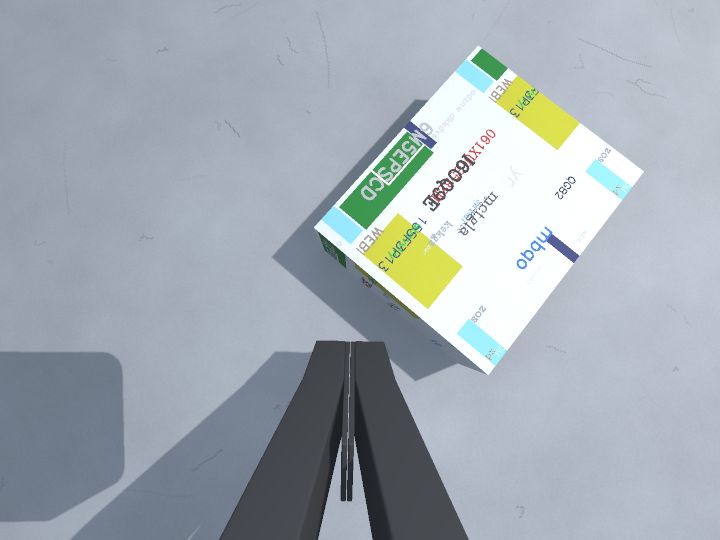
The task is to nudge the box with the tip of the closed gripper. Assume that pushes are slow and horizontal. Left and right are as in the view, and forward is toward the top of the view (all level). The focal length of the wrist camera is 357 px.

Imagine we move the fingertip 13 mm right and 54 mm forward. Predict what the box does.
It slides, and turns clockwise by about 20° (seen from above).
